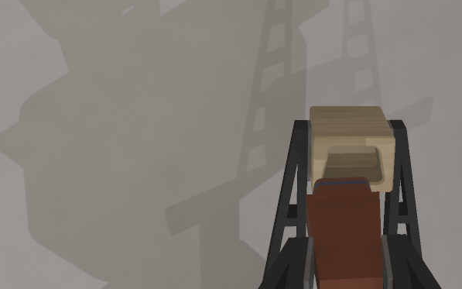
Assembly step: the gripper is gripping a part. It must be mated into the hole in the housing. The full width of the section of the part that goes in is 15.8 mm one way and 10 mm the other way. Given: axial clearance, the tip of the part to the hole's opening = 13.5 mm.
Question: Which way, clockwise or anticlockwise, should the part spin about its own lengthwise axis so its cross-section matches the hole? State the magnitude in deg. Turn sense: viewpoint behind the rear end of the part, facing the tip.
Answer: Clockwise, 3°
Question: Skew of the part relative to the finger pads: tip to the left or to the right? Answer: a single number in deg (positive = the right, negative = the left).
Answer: -2
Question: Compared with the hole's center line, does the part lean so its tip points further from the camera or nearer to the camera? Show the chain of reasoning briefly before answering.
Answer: If it were straight, the part would be seen about 27° from end-on
It's seen about 21° from end-on
Its rear end leans 27 - 21 = 6° nearer to the camera, so its tip points further from the camera
Final answer: Further
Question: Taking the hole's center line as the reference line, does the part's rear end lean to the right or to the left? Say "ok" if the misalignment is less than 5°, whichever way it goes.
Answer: ok
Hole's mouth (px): (353, 165)
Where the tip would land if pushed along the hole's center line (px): (337, 168)
